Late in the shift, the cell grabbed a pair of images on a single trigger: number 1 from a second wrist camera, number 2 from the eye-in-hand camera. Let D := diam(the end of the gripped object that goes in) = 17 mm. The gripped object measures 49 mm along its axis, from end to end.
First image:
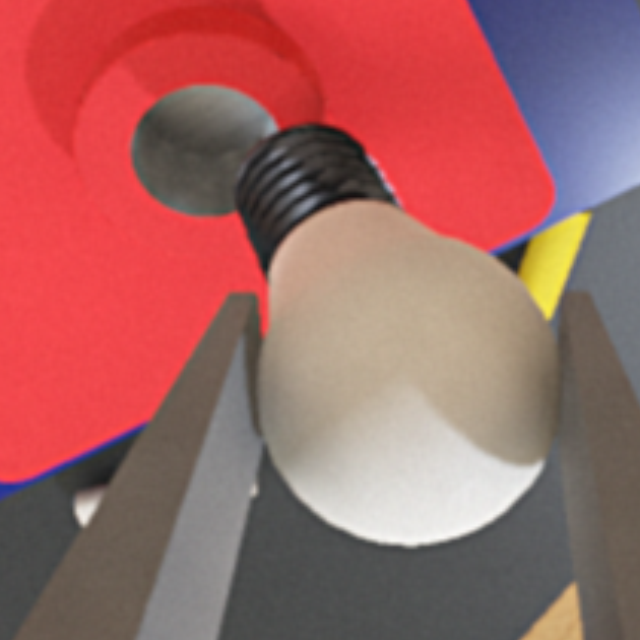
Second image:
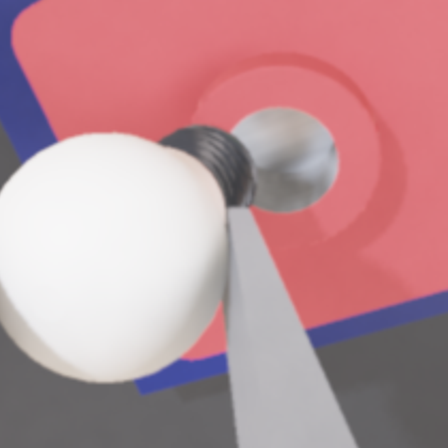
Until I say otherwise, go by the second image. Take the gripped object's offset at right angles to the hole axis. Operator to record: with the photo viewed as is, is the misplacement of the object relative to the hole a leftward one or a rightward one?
Leftward
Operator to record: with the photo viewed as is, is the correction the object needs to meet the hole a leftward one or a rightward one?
Rightward
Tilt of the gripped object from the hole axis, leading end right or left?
right
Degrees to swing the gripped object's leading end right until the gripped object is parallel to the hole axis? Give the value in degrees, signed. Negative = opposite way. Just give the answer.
-13
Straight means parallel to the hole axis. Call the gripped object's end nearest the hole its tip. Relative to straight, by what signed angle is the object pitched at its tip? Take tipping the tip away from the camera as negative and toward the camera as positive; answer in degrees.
-4°
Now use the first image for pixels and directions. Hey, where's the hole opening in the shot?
[207, 154]
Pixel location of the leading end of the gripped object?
[301, 181]
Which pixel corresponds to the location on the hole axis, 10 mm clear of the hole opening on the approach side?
[207, 194]
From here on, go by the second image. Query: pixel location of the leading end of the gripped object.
[206, 175]
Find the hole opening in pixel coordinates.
[280, 161]
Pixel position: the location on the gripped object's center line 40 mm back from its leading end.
[88, 270]
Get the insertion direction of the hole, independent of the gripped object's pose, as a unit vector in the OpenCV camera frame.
[0.19, -0.35, 0.92]
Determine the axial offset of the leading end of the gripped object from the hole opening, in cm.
0.84 cm
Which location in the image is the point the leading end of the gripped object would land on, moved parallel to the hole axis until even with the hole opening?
[212, 155]
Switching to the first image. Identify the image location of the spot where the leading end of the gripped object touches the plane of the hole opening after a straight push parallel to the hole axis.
[296, 148]
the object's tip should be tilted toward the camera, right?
no
